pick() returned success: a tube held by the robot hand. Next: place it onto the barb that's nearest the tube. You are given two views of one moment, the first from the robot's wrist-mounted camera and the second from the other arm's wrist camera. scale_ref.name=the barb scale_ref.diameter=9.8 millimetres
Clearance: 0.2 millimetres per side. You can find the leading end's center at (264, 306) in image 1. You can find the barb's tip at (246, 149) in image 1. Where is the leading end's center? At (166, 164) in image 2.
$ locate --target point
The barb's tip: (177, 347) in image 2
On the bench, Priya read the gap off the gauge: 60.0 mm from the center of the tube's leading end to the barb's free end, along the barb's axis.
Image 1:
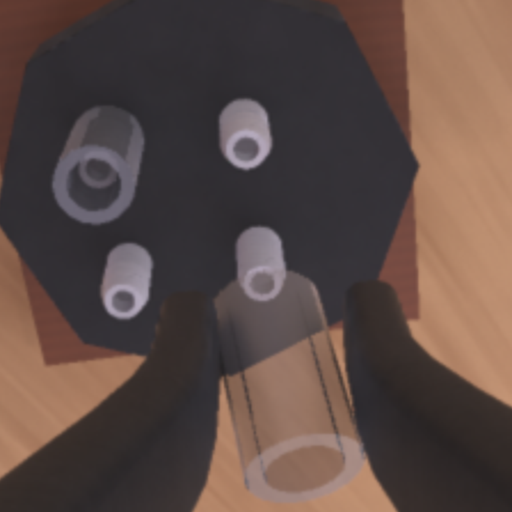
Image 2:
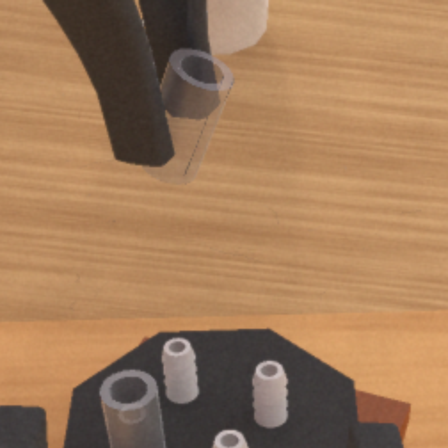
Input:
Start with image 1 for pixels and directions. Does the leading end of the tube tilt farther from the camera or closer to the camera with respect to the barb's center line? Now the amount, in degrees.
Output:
Closer, 22 degrees

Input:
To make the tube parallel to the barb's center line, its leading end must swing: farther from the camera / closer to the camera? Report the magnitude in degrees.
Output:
Farther, 22 degrees

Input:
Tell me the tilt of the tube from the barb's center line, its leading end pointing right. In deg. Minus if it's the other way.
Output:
-6

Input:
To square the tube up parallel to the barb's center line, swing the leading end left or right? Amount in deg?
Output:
Right, 6 degrees

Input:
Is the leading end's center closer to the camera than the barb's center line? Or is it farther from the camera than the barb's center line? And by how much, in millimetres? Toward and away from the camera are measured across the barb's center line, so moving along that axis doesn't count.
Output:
Farther, 3 mm

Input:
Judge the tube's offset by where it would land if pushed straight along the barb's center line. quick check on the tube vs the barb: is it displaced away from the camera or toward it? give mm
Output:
away from the camera, 3 mm

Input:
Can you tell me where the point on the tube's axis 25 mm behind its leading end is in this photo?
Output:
(302, 457)

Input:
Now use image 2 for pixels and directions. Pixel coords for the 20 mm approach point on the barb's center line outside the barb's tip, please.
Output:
(170, 292)

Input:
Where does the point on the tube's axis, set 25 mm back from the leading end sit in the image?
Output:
(199, 76)

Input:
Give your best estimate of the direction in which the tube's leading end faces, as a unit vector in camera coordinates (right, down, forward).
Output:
[-0.34, 0.60, 0.72]

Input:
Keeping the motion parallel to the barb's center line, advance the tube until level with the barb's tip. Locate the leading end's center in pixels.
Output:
(186, 348)

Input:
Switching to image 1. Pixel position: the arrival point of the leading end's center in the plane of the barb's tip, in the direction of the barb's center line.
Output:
(249, 163)

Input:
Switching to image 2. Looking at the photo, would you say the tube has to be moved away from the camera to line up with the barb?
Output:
Yes

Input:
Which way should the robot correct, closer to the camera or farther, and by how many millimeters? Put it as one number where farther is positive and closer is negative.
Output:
+1 mm
